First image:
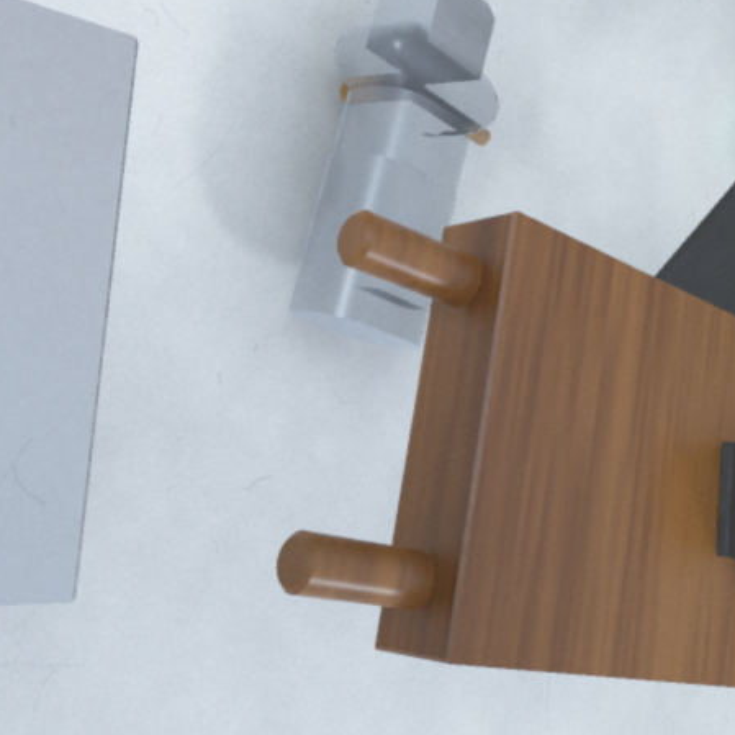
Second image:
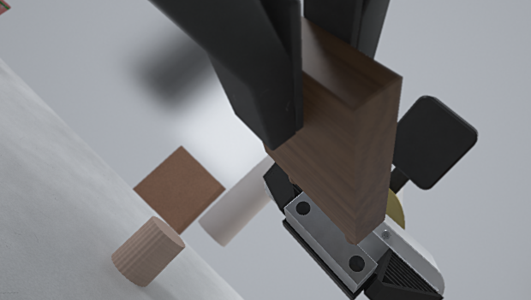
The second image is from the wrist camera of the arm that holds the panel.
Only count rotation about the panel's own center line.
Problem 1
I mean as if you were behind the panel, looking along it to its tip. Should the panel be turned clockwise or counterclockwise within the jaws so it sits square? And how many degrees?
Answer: 3.4 deg counterclockwise

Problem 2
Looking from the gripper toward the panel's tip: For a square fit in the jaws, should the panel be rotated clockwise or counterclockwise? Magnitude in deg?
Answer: 3.4 deg counterclockwise

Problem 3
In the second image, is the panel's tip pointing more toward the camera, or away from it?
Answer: away

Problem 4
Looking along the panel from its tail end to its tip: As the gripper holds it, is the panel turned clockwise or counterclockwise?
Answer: clockwise
